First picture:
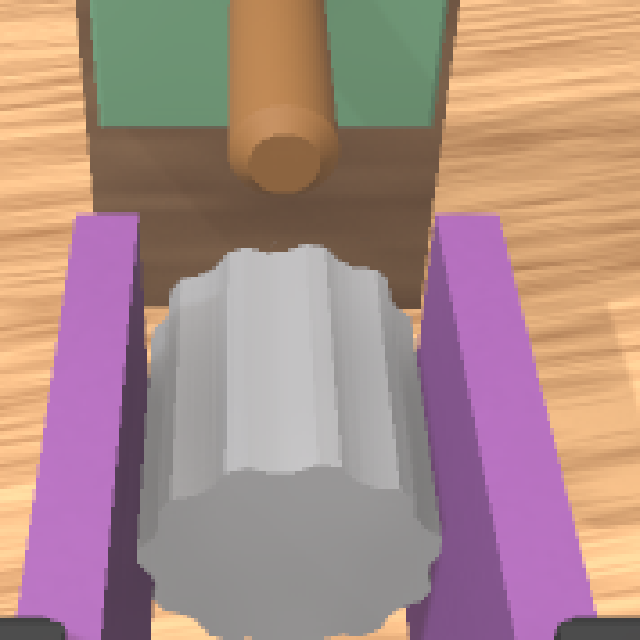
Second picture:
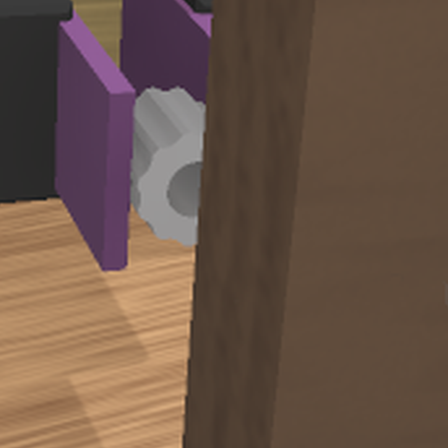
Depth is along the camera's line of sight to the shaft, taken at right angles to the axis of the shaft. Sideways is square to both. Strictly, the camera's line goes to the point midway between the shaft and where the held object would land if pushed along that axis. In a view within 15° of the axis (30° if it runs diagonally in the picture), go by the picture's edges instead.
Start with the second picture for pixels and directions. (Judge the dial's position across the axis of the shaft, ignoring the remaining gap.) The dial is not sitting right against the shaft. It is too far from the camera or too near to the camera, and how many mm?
Too far from the camera, by 3.5 mm.

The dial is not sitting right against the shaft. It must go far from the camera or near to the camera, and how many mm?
Near to the camera, by 3.5 mm.

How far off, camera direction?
3.5 mm too far from the camera.
